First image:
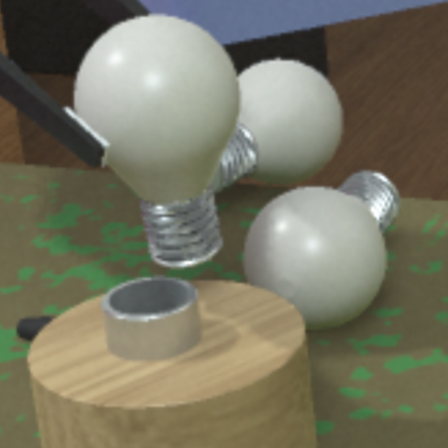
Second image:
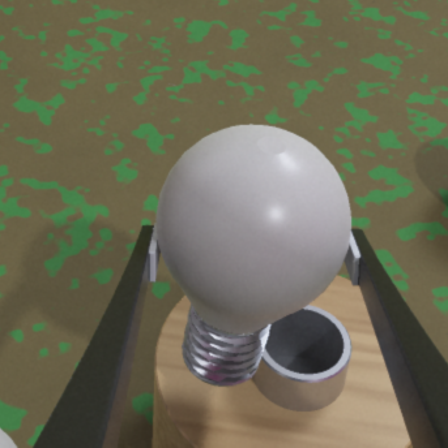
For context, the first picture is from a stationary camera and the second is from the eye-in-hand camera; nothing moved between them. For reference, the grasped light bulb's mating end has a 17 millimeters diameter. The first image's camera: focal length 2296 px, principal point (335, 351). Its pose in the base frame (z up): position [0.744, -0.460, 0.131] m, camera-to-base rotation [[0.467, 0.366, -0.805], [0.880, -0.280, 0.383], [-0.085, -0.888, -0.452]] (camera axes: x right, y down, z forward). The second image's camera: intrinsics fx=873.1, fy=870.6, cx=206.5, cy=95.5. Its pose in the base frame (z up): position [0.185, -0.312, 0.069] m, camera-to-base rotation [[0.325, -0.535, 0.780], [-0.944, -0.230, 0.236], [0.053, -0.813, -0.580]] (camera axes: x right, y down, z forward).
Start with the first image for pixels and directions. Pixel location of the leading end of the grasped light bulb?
(186, 250)
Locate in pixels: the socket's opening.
(148, 296)
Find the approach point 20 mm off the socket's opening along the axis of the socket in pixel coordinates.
(137, 213)
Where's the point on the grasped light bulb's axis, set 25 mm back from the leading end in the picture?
(168, 152)
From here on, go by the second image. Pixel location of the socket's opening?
(303, 340)
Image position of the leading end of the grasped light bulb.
(220, 356)
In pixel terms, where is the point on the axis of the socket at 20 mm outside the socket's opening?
(314, 277)
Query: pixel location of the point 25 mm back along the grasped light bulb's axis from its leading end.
(240, 271)
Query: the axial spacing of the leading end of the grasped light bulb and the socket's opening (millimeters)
2.4
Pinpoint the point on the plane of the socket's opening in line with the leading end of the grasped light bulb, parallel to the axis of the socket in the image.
(219, 363)
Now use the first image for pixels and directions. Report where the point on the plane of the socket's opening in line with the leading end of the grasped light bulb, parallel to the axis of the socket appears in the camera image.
(187, 259)
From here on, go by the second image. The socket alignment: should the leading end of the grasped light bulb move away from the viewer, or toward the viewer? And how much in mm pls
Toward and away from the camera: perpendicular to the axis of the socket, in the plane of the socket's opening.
9.8 mm away
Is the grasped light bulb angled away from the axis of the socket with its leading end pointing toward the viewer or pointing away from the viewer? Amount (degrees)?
3° toward
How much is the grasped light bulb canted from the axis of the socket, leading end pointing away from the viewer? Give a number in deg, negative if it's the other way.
-3
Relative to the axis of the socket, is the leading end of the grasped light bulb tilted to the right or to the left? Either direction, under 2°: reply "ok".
left
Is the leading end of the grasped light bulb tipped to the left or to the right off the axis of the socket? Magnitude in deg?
5° left
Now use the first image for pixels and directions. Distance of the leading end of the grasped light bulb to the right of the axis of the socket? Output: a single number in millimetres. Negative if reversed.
+9.7
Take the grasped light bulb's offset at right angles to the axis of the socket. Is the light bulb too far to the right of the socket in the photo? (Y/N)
Y
